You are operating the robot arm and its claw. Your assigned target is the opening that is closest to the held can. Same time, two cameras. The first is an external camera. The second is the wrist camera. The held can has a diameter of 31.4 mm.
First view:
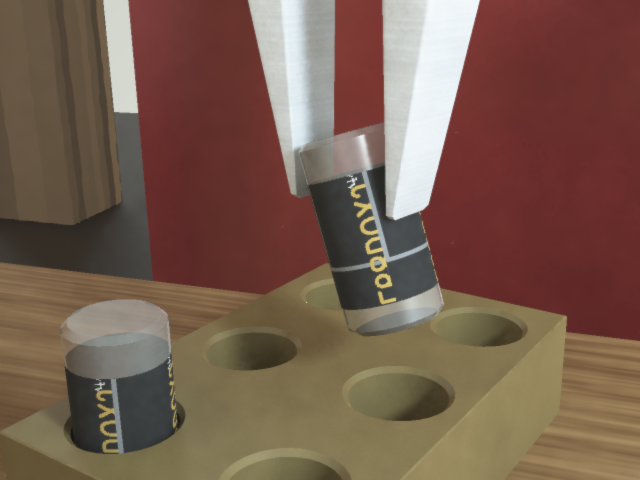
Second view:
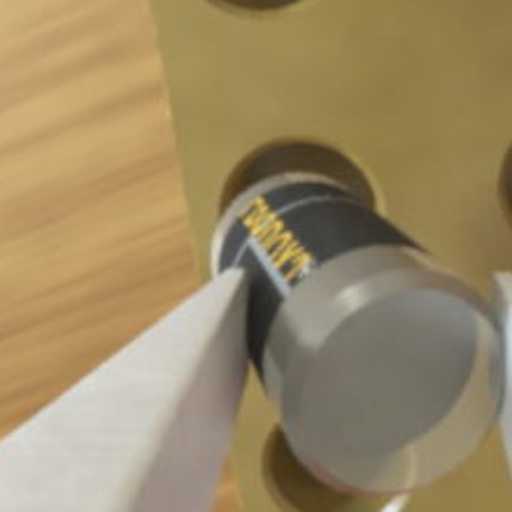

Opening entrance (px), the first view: [398, 391]
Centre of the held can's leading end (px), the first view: [396, 321]
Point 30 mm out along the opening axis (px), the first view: [399, 306]
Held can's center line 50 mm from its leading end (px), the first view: [355, 168]
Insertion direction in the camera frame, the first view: [0.02, 0.95, 0.32]
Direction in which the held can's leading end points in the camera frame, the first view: [0.27, 0.96, 0.11]
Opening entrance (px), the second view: [302, 217]
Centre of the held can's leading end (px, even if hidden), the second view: [292, 250]
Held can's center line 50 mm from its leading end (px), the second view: [377, 356]
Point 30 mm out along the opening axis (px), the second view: [289, 263]
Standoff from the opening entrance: 0.0253 m
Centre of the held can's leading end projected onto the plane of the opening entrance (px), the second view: [303, 213]
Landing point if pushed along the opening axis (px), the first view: [395, 392]
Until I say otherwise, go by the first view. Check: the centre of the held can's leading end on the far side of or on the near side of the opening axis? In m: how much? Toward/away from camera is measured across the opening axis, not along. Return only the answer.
Near side, 0.0007 m
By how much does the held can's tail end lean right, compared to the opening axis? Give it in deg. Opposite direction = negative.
-15
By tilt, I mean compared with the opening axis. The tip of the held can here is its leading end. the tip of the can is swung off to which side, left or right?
right
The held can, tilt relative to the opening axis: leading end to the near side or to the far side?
Near side
